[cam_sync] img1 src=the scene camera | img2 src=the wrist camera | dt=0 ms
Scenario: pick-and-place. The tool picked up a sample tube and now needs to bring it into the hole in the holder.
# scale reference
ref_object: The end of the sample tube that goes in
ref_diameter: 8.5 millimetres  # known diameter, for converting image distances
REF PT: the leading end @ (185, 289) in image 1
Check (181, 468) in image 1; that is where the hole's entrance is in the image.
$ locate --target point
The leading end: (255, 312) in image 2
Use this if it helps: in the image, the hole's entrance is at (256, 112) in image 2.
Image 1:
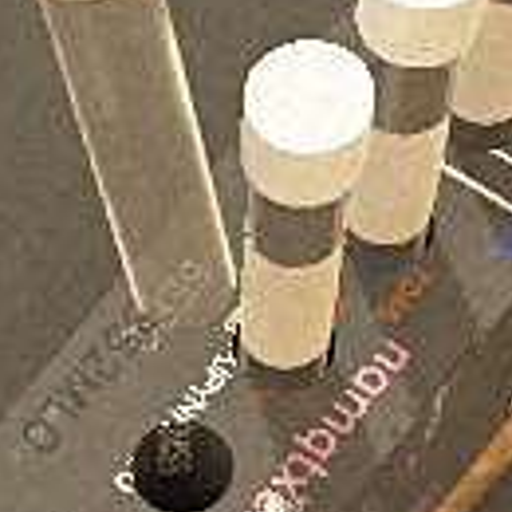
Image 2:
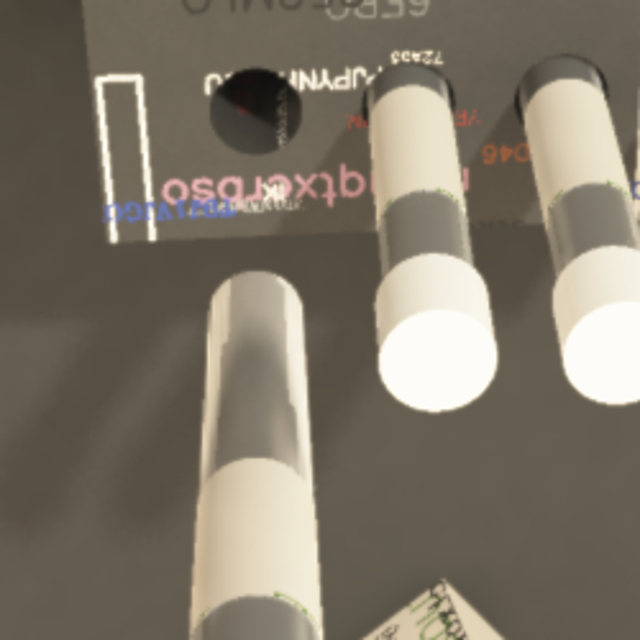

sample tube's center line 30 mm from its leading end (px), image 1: (125, 78)
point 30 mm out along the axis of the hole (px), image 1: (184, 346)
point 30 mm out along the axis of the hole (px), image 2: (255, 250)
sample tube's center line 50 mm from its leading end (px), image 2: (255, 537)
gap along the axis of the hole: 42 mm
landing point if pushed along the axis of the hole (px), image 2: (256, 111)
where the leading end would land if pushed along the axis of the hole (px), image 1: (181, 466)
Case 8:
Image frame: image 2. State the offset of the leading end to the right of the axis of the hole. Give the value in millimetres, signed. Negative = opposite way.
0
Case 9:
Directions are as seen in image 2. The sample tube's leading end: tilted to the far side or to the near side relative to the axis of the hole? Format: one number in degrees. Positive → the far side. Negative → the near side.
12
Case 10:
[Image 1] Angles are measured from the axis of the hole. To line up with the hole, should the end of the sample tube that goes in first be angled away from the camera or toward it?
away
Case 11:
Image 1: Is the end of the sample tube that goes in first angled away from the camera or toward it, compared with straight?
toward
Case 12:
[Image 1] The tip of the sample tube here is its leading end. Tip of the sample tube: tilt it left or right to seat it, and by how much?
Left by 9°
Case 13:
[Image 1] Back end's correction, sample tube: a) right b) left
a
